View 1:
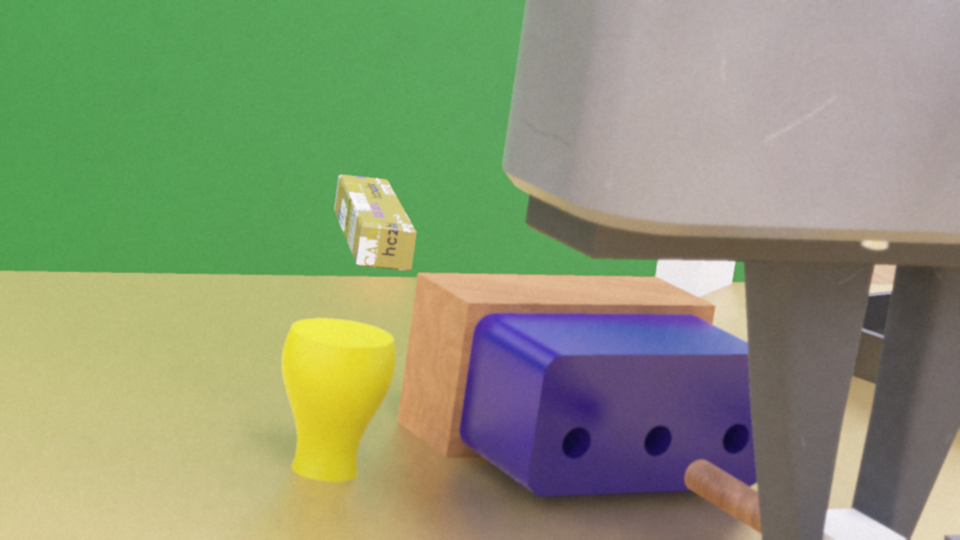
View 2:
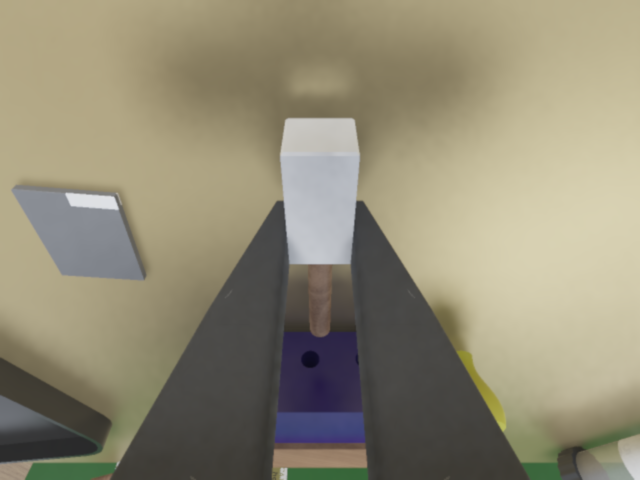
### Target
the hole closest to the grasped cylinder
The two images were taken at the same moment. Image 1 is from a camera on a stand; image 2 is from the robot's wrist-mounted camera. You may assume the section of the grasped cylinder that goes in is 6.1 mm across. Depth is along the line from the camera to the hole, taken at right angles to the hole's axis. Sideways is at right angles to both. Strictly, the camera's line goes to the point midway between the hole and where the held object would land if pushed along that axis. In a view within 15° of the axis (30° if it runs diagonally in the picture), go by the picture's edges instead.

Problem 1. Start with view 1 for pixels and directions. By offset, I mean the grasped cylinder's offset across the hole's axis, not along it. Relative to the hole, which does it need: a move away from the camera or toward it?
away
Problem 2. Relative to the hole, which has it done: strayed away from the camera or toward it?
toward
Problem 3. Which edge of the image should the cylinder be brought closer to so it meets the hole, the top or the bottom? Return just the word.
top
